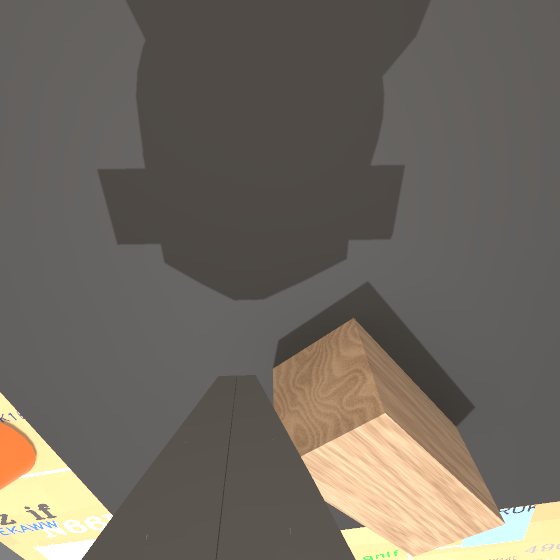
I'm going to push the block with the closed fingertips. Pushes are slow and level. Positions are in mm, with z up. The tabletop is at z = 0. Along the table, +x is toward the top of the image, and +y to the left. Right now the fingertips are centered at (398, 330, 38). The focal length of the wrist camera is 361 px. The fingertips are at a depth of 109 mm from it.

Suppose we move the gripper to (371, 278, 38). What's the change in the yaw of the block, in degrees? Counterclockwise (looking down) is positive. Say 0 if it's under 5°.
-16

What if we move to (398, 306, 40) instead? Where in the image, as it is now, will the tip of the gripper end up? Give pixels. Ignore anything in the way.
(318, 395)

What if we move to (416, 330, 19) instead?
(237, 306)

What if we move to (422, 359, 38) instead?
(124, 333)

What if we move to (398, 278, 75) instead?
(467, 522)

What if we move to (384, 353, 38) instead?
(168, 422)

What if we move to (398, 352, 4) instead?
(186, 322)
